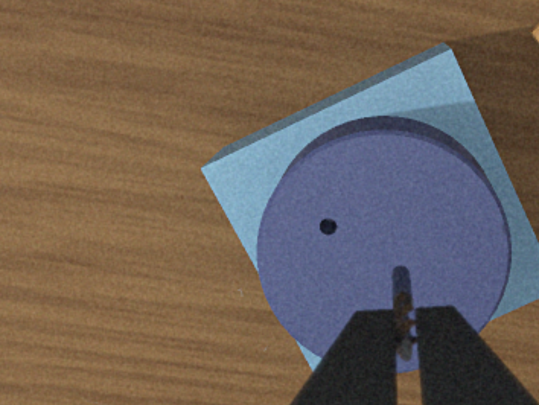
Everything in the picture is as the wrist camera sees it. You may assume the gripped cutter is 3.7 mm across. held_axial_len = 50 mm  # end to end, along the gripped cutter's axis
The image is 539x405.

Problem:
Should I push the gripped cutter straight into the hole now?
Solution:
Not yet. Swing the gripped cutter's back end 5 deg further from the camera, pivoting on its leading end. Move the gripped cutter 16.4 mm to the left and 1.7 mm nearer to the camera. Then guide it straight in.
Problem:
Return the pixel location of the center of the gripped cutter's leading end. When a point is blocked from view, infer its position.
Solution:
[400, 273]
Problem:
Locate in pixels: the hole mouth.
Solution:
[328, 226]
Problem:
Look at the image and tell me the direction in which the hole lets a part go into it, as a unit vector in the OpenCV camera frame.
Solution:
[-0.06, -0.27, 0.96]
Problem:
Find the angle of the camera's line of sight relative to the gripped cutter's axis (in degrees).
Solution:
13 deg
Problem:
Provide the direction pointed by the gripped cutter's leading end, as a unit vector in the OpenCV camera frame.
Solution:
[-0.06, -0.19, 0.98]
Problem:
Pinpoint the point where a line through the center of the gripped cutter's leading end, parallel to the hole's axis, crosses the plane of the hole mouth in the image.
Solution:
[399, 241]
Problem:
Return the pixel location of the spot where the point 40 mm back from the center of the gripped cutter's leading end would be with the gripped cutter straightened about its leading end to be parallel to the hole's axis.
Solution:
[404, 350]
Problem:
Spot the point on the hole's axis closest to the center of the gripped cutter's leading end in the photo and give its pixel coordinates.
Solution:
[320, 257]
